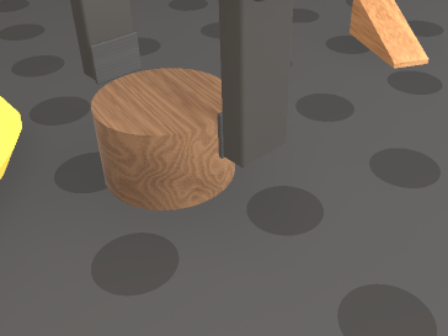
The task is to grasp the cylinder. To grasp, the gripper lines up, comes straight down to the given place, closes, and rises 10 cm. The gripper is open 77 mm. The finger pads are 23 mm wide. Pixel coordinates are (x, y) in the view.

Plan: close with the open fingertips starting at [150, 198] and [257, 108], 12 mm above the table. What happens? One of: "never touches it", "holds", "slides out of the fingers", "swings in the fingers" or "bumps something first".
holds
